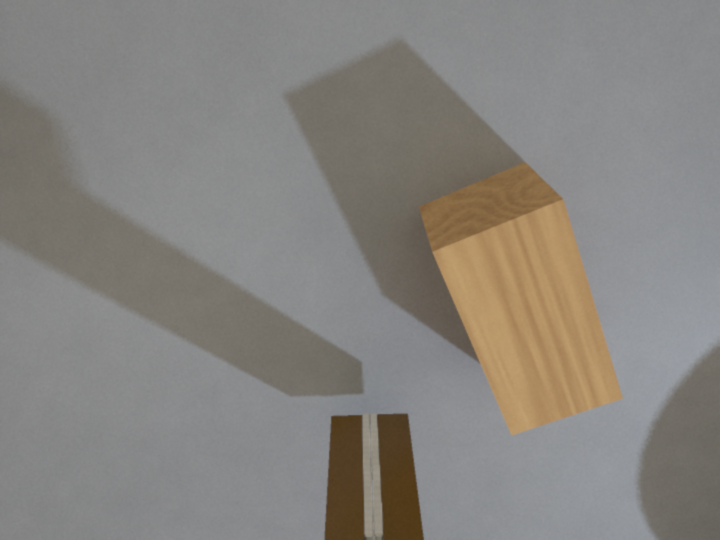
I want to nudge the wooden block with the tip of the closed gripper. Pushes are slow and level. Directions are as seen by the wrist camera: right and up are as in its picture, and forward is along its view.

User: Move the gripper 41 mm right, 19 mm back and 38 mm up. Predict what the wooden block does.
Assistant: It slides, and turns counterclockwise by about 40° (seen from above).

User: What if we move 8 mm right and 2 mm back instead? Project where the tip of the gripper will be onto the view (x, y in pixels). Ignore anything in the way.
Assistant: [398, 430]

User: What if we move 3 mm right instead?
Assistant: [381, 428]

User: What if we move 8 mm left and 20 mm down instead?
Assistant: [340, 498]
